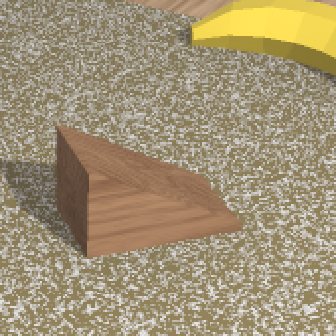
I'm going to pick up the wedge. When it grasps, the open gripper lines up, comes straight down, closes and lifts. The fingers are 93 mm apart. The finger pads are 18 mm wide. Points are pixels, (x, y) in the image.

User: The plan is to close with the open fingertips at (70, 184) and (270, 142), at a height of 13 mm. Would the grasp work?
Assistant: No.
